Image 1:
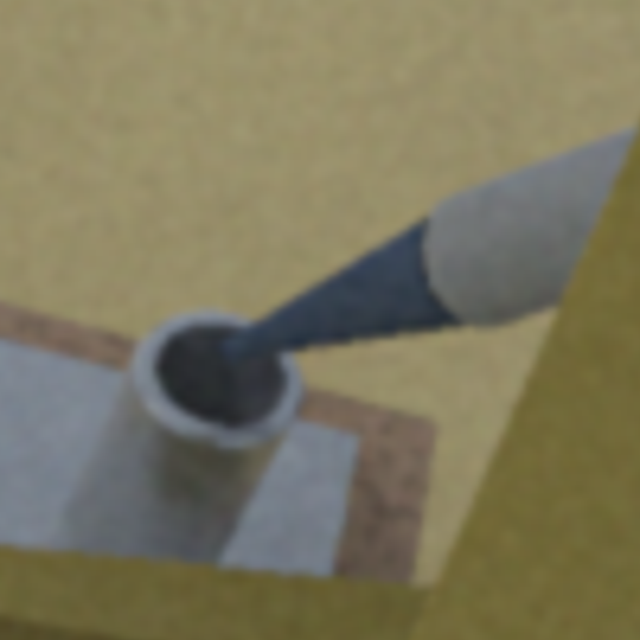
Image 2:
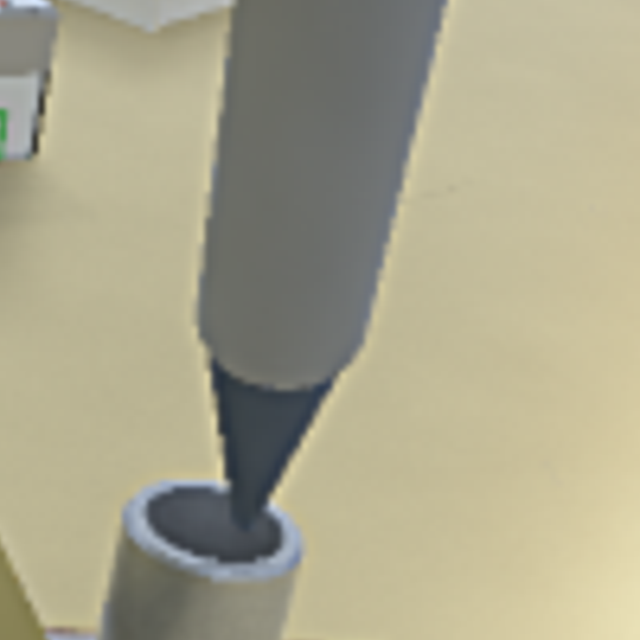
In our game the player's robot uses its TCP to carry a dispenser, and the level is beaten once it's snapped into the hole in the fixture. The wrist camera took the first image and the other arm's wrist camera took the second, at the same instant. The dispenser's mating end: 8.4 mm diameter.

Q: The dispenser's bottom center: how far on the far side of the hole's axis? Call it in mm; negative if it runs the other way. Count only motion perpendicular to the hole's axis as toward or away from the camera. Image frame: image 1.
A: +1.8
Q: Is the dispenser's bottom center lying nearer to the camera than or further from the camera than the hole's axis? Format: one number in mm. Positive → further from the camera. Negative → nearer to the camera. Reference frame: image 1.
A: +1.8
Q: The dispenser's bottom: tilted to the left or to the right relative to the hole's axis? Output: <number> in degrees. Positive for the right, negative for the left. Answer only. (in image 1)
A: -30
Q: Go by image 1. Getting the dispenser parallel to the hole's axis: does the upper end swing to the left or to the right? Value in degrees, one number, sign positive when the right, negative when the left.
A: -30
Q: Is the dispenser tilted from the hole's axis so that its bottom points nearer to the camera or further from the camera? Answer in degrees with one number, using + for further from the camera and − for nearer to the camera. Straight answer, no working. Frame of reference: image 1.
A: +8
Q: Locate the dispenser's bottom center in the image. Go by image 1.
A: (230, 349)
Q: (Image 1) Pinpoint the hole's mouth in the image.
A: (222, 373)
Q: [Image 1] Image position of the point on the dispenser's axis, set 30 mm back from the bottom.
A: (551, 233)
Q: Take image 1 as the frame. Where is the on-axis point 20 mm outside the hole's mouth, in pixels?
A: (315, 187)
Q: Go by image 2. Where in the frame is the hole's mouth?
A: (214, 523)
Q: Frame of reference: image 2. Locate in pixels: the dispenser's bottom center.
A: (244, 518)
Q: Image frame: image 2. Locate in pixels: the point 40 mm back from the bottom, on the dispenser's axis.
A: (315, 126)
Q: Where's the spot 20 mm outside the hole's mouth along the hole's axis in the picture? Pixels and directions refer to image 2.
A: (281, 243)
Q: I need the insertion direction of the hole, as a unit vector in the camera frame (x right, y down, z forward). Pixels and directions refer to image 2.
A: [-0.12, 0.86, 0.50]
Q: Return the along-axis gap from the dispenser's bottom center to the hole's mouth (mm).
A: 0.6 mm
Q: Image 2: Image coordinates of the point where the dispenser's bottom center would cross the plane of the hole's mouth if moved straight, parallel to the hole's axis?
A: (242, 526)
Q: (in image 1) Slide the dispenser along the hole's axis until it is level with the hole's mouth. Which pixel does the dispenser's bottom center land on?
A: (228, 354)
